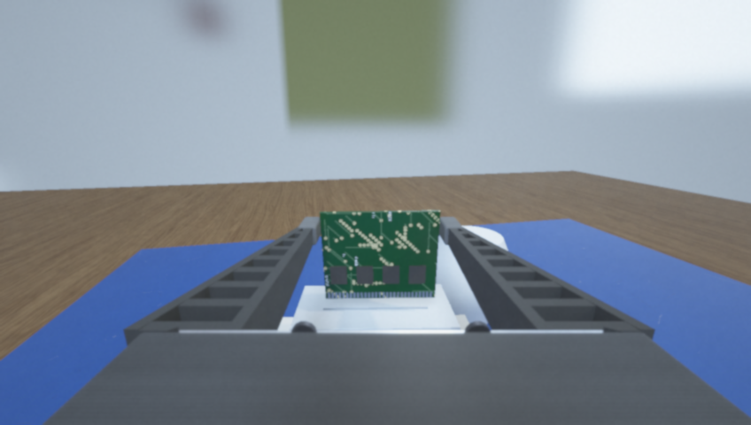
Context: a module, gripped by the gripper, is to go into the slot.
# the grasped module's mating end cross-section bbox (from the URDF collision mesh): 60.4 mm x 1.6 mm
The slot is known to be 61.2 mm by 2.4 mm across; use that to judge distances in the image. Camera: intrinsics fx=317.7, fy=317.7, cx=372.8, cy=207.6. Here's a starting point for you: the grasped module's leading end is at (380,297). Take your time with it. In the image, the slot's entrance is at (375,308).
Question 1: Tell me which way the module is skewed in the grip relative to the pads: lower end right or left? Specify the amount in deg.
1 deg right
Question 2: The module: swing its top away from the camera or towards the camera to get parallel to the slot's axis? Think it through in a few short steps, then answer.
If it were straight, the module would be seen about 59° from end-on
It's seen about 54° from end-on
Its top leans 59 - 54 = 5° towards the camera, so its lower end points away from the camera
=> Away
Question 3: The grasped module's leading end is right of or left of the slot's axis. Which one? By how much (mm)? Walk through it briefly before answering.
Lower end at (380,297), slot at (375,308)
Gap along the axis ≈ 10.9 mm
Pushed straight in, it lands at (380,314)
Its miss has a component of 4.6 px right
Scale that way ≈ 1.74 px/mm
Offset = 4.6 / 1.74 = 2.6 mm
=> 2.6 mm right
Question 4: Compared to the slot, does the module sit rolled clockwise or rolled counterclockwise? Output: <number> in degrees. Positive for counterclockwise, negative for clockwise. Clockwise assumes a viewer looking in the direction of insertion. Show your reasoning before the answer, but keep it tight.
Across its lower end, its midline runs from (327,298) to (432,297)
Matched to the slot, that would run from (327,298) to (432,296)
So it's rolled about 1° clockwise
=> -1
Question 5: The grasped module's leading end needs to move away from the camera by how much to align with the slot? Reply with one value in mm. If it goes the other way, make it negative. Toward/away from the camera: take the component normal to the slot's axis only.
6.2
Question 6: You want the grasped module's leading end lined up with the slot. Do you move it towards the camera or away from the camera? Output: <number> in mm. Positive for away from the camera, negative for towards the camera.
6.2
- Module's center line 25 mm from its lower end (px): (380,257)
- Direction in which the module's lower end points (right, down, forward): [0.01, 0.94, 0.34]
